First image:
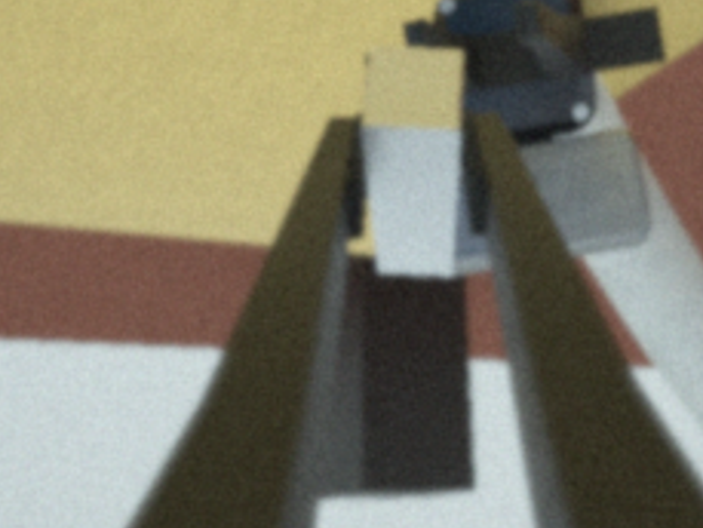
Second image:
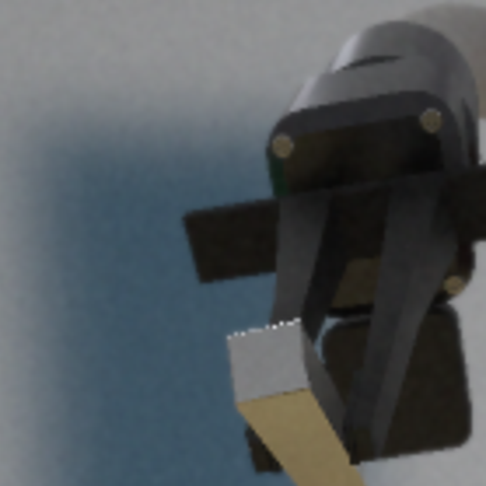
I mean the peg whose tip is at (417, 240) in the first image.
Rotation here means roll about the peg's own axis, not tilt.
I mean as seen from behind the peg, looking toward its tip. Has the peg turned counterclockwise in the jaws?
No

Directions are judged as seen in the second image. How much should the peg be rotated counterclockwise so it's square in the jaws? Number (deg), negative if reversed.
-5.1
